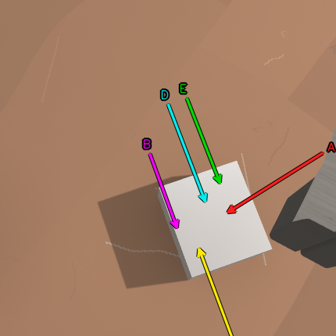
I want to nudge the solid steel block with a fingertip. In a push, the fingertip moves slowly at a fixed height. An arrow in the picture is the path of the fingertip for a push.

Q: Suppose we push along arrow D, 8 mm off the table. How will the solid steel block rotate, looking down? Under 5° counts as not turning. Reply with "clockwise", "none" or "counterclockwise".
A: none
